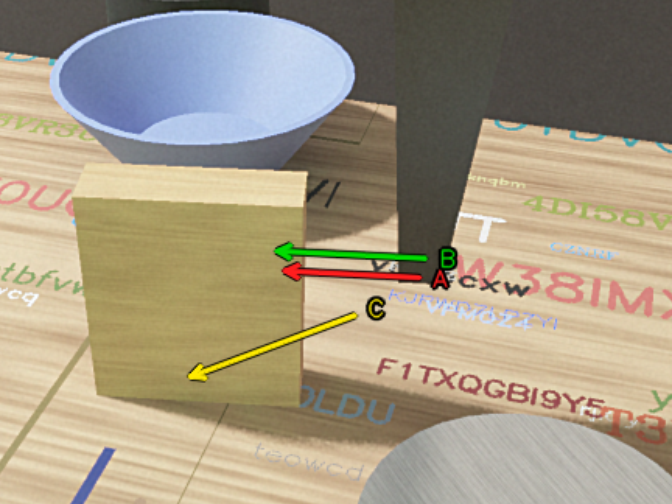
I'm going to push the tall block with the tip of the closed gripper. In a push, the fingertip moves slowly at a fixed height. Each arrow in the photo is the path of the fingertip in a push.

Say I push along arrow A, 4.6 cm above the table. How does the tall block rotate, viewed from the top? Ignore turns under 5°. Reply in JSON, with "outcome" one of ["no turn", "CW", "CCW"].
{"outcome": "no turn"}
